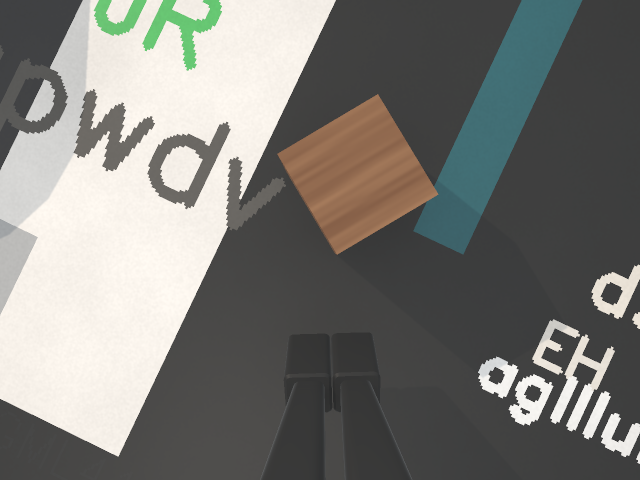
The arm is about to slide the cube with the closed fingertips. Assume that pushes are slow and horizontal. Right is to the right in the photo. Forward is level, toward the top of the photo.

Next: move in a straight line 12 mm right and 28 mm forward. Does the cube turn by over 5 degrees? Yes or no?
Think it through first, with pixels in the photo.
The push goes from (331, 350) to (384, 226).
In the photo, it goes mostly up.
The center of mass is at (354, 182).
The push's line passes right of the center of mass.
Pushing up, right of the center of mass, turns it counterclockwise.
Answer: Yes
